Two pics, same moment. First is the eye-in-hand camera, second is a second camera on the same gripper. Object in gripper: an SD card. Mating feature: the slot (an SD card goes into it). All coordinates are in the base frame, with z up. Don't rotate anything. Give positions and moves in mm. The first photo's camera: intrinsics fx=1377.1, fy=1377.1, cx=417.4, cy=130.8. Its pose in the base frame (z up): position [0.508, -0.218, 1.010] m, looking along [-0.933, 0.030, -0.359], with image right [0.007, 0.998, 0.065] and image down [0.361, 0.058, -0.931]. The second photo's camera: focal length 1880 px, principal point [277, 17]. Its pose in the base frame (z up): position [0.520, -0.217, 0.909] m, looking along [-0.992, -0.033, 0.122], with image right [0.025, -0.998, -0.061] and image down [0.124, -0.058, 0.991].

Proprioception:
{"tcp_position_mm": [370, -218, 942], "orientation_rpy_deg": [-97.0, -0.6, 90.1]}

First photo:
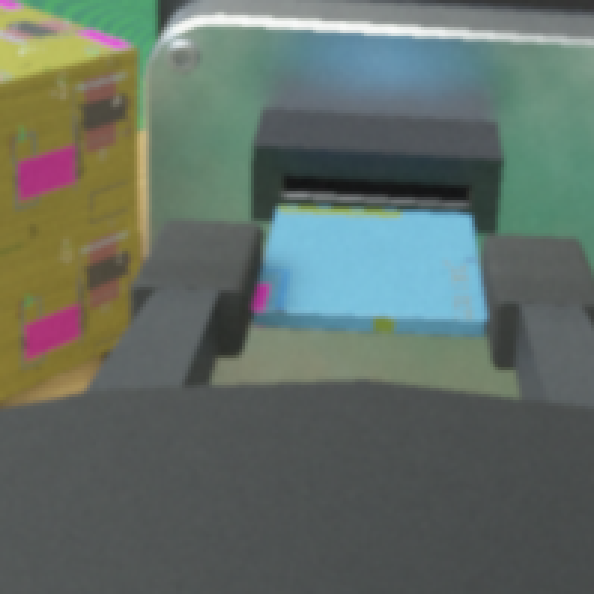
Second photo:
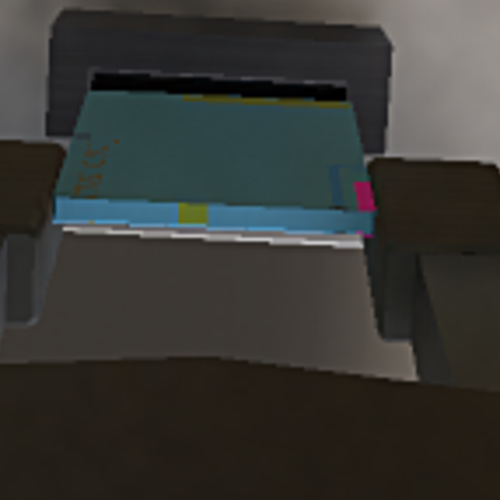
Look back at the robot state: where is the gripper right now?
[370, -218, 942]
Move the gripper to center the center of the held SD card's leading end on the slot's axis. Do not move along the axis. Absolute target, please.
[370, -218, 942]
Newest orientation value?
[-97.0, -0.6, 90.1]
